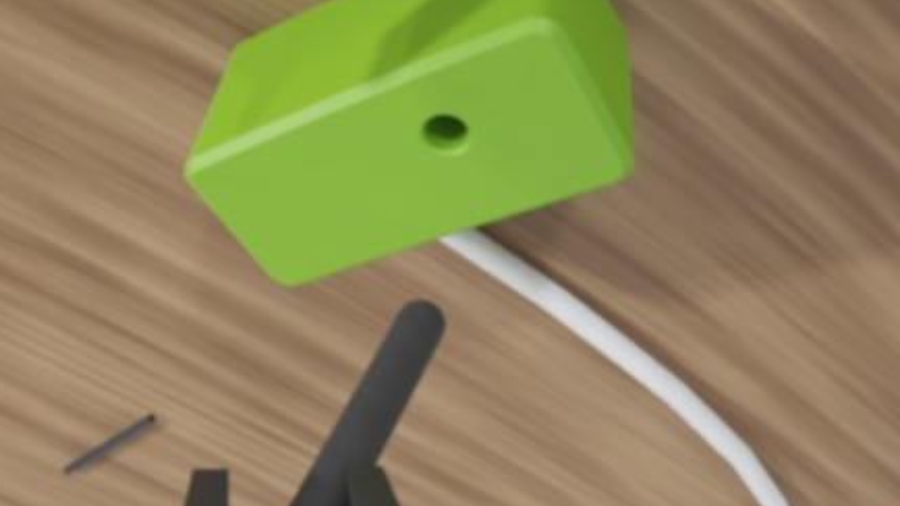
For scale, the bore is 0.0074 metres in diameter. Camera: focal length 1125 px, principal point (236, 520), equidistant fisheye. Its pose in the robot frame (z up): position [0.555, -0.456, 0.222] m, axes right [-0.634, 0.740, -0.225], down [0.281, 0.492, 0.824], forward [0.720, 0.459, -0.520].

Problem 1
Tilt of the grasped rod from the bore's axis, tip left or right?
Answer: Right

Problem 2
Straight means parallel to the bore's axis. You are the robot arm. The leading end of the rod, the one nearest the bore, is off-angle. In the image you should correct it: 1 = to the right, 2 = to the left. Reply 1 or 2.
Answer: 2

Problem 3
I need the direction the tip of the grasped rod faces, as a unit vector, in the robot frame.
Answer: [-0.17, 0.17, -0.97]

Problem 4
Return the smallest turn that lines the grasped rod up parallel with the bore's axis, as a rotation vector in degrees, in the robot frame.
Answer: [-10, -10, 0]

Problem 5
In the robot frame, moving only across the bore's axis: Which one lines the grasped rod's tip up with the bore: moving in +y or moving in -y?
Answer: -y

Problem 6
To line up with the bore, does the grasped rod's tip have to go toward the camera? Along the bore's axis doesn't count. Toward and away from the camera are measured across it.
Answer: Yes

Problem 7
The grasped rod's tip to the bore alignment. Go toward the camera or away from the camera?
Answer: Toward

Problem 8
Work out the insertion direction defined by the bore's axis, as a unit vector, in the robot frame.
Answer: [0.00, 0.00, -1.00]

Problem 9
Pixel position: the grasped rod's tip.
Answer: (429, 308)

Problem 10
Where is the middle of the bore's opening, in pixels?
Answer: (446, 135)

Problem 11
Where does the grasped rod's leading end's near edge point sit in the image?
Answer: (430, 300)

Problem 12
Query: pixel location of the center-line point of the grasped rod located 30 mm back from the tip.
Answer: (343, 466)

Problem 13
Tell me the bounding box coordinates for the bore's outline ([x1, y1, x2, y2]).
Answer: [423, 116, 468, 152]

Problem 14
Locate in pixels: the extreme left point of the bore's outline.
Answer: (423, 131)

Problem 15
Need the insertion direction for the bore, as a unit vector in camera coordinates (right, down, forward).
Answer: [0.23, -0.82, 0.52]

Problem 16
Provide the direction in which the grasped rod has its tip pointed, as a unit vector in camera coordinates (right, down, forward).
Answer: [0.45, -0.76, 0.46]

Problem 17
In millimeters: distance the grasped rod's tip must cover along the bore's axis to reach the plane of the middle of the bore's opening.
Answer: 37.1 mm

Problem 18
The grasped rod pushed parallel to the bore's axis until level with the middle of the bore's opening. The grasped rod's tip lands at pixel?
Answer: (454, 147)
